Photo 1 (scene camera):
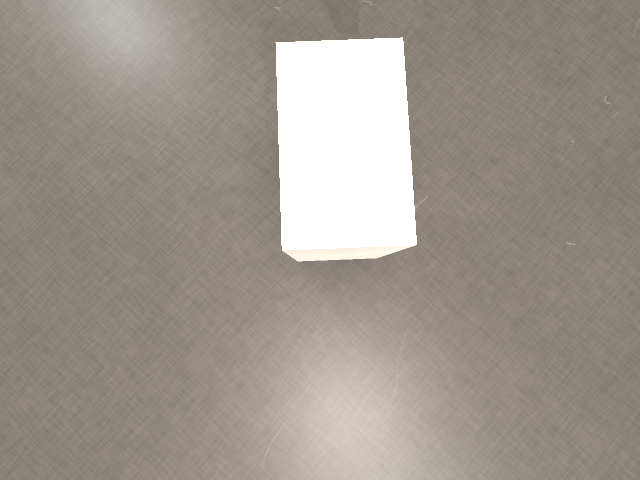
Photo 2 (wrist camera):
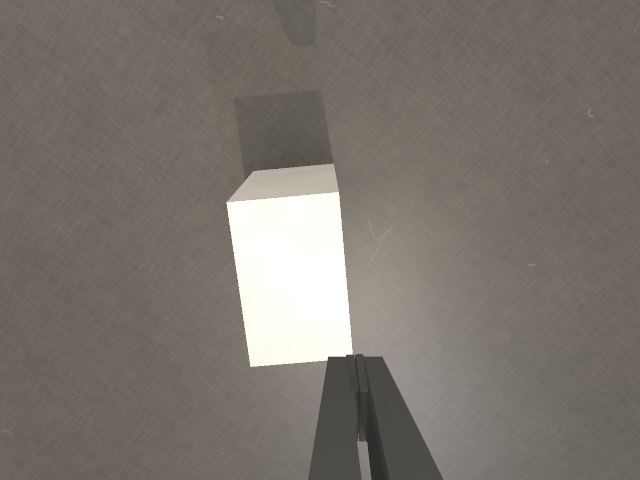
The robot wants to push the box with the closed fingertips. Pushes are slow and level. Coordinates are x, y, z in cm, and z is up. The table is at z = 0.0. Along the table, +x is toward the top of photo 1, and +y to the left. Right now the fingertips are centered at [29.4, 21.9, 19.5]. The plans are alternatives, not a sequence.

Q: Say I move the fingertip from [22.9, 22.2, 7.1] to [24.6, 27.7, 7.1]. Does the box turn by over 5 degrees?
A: Yes

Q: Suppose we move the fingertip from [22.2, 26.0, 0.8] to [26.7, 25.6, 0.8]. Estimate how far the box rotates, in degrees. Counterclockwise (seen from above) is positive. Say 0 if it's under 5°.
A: -14

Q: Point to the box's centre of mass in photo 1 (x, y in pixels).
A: [338, 175]

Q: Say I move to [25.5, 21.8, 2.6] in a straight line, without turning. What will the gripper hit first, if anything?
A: The box

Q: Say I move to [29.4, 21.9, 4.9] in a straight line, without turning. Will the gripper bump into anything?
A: Yes.

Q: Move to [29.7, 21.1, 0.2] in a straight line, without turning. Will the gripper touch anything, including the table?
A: Yes
